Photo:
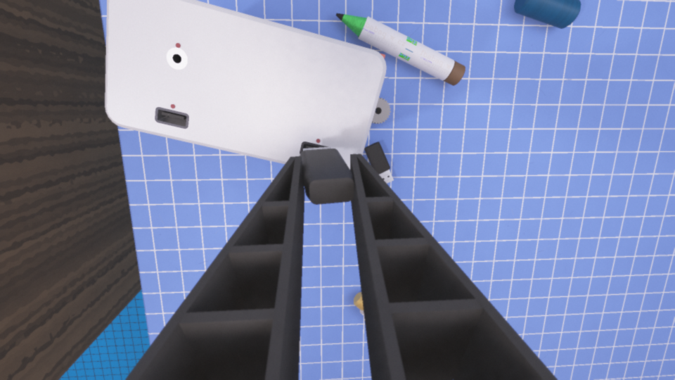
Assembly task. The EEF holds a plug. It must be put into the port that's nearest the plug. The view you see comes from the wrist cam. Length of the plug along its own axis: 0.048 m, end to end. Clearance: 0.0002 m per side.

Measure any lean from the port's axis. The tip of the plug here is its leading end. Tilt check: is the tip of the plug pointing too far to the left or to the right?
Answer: left
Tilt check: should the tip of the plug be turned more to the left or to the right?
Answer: right
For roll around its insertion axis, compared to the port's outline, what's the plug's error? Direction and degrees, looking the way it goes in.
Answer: Counterclockwise 16°
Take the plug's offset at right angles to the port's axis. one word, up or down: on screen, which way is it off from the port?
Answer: up
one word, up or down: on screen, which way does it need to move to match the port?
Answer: down
